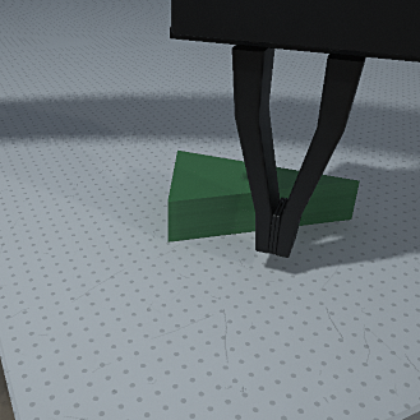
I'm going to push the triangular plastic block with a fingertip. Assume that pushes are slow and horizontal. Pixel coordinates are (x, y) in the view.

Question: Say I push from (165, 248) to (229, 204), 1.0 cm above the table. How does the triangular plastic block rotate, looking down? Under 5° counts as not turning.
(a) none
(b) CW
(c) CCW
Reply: b
